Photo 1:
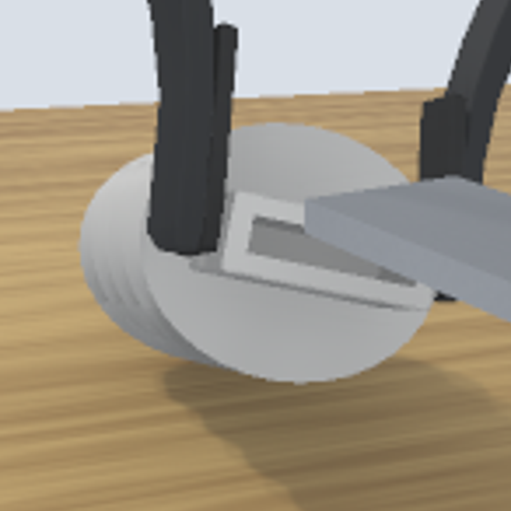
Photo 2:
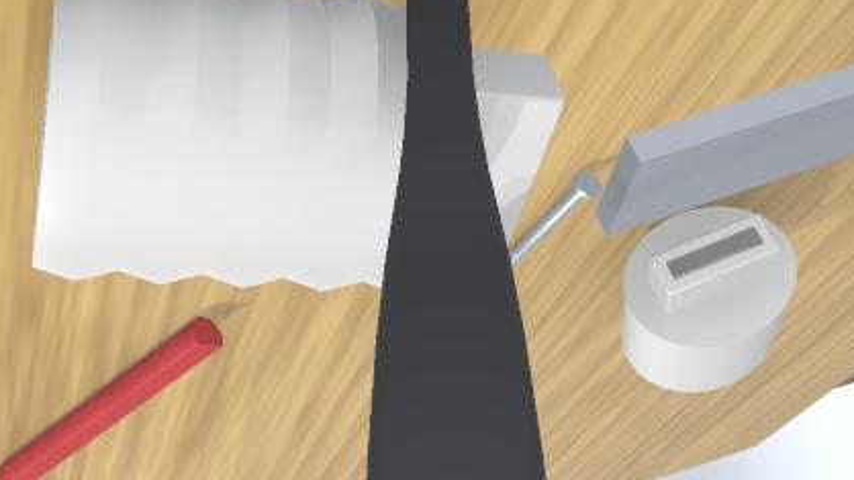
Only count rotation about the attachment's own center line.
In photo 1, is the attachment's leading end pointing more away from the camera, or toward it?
toward
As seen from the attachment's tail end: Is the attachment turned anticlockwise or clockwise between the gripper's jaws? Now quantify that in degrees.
2° anticlockwise
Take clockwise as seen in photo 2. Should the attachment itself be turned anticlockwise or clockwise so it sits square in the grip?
clockwise
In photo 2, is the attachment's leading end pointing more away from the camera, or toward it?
away
